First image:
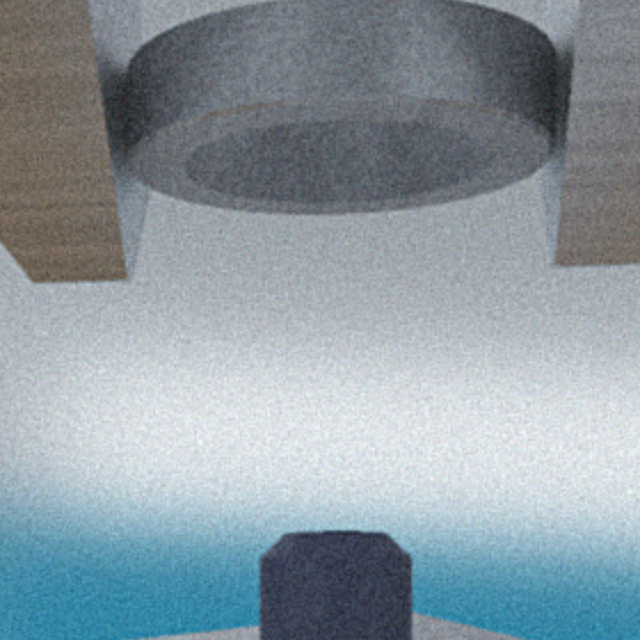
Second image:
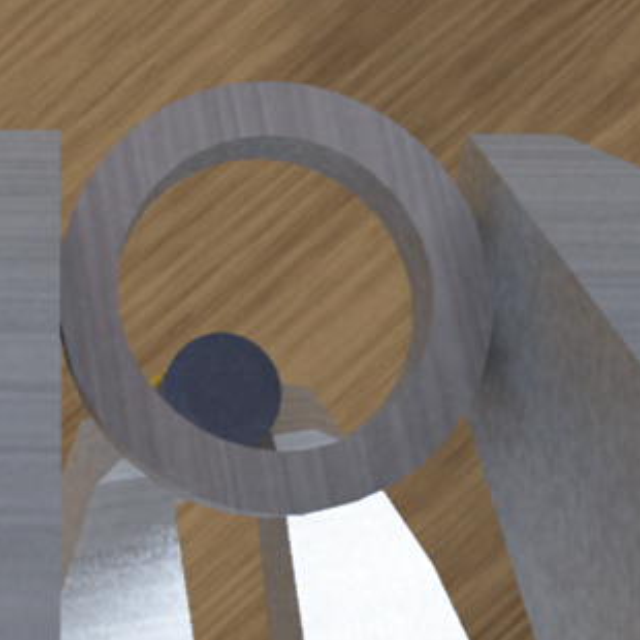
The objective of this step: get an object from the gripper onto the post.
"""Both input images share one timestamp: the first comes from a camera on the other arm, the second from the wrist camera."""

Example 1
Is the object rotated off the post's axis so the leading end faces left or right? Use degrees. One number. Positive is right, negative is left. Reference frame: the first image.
0
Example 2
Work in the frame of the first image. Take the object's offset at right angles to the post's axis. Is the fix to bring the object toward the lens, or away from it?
Toward the lens, 3.0 mm.
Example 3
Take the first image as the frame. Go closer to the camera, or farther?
Closer.
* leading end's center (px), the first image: [337, 165]
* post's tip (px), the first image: [335, 533]
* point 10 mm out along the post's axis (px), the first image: [335, 376]
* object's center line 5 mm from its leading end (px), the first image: [337, 88]
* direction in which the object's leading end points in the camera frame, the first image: [0.00, 1.00, 0.01]
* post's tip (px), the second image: [224, 389]
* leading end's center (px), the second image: [262, 304]
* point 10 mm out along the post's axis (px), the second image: [238, 374]
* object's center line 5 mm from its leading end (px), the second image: [272, 291]
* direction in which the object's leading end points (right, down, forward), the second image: [-0.01, 0.31, 0.95]
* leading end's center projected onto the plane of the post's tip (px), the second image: [224, 352]
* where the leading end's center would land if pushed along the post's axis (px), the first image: [337, 536]
